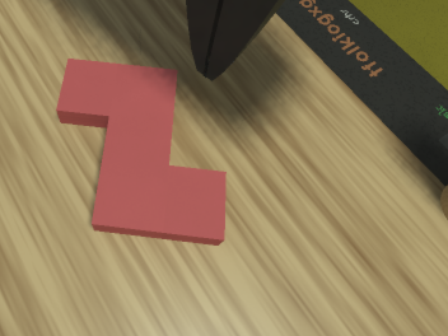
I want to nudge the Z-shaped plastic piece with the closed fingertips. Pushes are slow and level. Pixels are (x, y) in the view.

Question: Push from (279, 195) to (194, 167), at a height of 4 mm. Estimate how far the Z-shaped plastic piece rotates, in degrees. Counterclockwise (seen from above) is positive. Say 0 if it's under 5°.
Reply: 0
